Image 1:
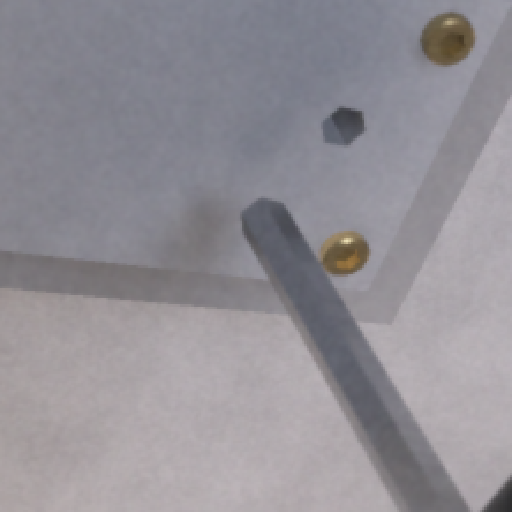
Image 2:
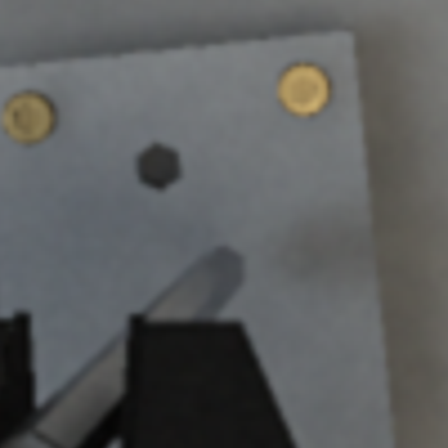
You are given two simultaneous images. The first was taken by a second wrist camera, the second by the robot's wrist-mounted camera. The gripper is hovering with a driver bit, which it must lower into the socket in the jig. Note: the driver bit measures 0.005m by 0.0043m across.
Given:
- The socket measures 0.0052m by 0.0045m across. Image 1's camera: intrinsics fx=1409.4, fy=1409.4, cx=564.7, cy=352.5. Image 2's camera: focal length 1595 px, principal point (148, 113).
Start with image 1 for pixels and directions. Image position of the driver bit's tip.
(262, 216)

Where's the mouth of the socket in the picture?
(343, 127)

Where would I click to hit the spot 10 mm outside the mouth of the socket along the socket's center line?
(374, 184)

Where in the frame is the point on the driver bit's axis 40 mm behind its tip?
(416, 480)

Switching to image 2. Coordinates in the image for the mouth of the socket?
(158, 166)

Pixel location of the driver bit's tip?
(223, 268)

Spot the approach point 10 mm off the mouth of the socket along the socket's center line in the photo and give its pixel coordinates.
(150, 176)

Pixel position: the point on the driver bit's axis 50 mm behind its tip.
(108, 390)

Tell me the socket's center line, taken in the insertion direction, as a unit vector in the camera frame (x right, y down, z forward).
[0.09, -0.06, 0.99]

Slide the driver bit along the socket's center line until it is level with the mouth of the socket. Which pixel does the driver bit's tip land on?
(227, 254)

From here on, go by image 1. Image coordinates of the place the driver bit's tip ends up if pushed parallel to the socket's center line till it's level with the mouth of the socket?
(237, 159)

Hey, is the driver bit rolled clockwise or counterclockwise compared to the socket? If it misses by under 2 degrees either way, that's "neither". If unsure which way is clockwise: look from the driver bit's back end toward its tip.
clockwise

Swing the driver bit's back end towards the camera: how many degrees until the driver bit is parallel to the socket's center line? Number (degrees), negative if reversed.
-4.7

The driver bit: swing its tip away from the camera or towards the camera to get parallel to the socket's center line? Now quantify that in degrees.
towards, 4.7 degrees

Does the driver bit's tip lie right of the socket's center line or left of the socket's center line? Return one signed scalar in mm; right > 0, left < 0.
-11.4

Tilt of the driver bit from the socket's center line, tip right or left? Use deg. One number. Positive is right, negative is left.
-4.2

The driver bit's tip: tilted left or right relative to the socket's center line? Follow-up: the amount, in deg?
left, 4.2 degrees
